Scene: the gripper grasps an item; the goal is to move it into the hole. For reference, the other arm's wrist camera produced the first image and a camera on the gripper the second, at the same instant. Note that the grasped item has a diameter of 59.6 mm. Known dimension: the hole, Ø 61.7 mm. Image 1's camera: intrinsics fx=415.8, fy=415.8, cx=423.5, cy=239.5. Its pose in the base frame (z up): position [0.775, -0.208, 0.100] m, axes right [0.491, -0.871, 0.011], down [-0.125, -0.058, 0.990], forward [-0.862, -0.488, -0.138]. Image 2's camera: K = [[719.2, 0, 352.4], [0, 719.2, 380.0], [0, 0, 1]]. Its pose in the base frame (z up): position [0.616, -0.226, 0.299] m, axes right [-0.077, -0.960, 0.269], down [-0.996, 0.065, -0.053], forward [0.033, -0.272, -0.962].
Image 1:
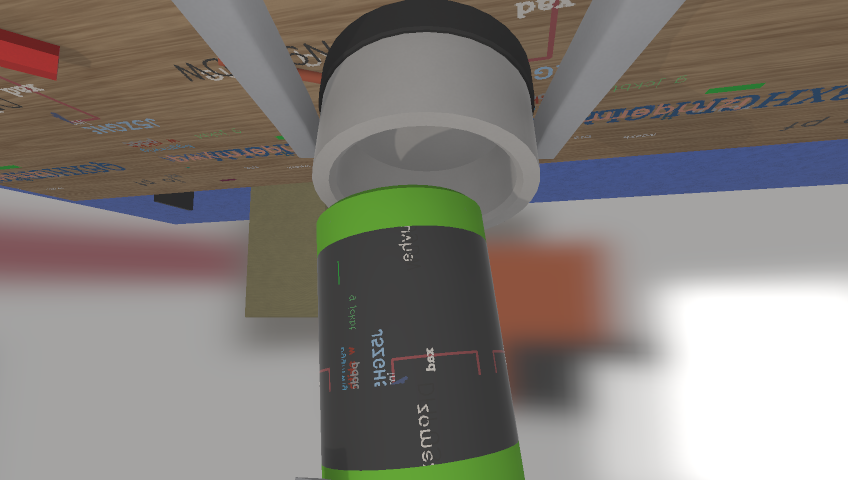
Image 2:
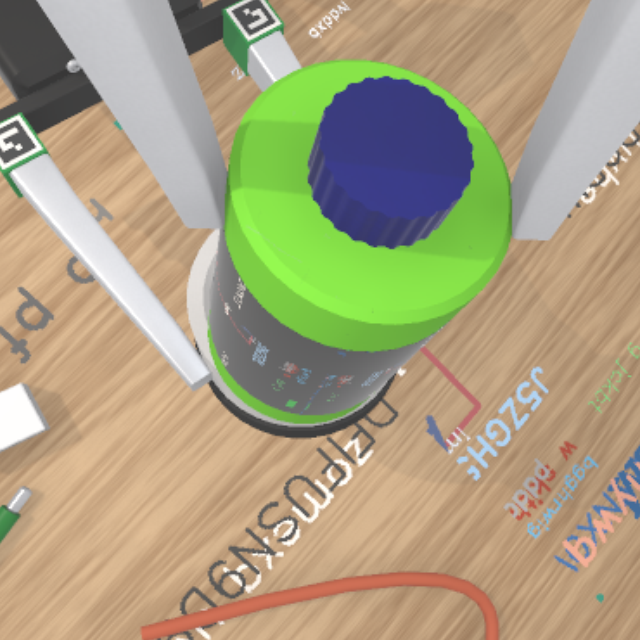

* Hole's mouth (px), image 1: (425, 190)
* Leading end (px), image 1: (399, 219)
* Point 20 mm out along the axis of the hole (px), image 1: (425, 243)
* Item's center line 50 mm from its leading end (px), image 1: (412, 360)
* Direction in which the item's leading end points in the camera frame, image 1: [-0.10, -0.94, 0.33]
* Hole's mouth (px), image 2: (302, 295)
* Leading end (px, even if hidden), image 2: (301, 335)
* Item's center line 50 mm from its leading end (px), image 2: (333, 272)
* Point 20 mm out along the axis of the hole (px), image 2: (302, 268)
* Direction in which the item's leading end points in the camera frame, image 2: [-0.23, 0.26, 0.94]
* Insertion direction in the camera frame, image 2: [-0.08, 0.29, 0.95]
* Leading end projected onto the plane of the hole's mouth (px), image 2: (301, 340)
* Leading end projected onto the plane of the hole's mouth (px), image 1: (400, 208)

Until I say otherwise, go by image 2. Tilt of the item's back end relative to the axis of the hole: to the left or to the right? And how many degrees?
Right, 9°

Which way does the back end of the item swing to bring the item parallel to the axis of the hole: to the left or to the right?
Left

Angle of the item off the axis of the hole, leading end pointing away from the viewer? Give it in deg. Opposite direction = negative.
+1

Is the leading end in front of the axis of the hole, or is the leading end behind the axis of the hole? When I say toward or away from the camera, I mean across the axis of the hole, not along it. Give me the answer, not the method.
In front

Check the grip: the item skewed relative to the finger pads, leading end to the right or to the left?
Left

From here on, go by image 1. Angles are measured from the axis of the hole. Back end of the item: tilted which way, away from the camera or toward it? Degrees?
Away from the camera, 6°

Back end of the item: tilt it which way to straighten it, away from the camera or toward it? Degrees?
Toward the camera, 6°

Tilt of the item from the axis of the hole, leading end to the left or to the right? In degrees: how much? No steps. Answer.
Left, 7°

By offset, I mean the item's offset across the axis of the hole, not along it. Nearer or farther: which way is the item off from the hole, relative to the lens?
Farther

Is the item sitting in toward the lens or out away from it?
out

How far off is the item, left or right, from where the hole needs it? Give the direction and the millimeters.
9 mm left

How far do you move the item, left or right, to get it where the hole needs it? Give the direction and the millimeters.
9 mm right
